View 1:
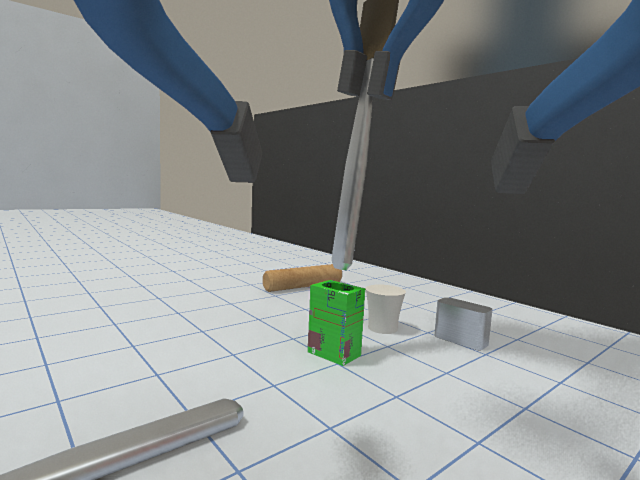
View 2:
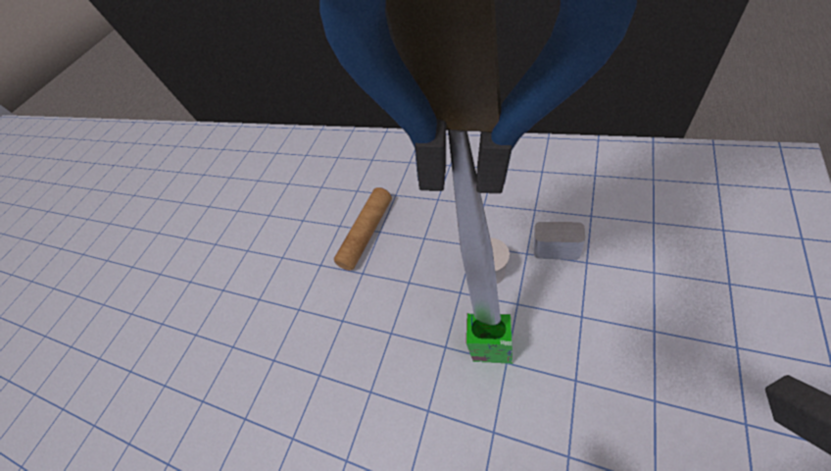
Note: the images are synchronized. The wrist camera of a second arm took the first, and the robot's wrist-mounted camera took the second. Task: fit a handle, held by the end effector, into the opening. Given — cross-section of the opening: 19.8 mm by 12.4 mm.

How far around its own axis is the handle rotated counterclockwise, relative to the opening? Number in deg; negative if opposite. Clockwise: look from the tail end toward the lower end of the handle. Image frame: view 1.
-19

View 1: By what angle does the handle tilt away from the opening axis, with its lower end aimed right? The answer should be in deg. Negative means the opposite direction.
-5

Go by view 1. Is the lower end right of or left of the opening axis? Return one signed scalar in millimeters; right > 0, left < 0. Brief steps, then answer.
Lower end at [340, 269], opening at [337, 286]
Gap along the axis ≈ 9.9 mm
Pushed straight in, it lands at [339, 286]
Its miss has a component of 1.7 px right
Scale that way ≈ 1.77 px/mm
Offset = 1.7 / 1.77 = 1.0 mm
Answer: 1.0

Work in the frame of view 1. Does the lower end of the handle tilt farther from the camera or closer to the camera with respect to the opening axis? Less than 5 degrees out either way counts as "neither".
closer

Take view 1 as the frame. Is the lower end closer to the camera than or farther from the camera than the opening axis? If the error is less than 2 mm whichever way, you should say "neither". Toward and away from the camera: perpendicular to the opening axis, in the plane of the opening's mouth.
neither

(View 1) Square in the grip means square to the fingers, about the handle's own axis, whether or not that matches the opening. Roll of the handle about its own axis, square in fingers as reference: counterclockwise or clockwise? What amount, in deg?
clockwise, 21 degrees
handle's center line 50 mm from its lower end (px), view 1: [353, 181]
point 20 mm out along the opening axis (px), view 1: [339, 251]
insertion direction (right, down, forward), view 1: [-0.05, 0.99, 0.14]
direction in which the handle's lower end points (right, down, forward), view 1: [-0.15, 0.99, -0.01]
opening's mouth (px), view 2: [488, 328]
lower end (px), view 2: [487, 320]
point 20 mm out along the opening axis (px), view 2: [485, 315]
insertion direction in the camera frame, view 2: [0.23, 0.55, 0.81]
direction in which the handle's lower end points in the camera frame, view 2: [0.22, 0.69, 0.69]
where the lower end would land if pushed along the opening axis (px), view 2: [488, 326]
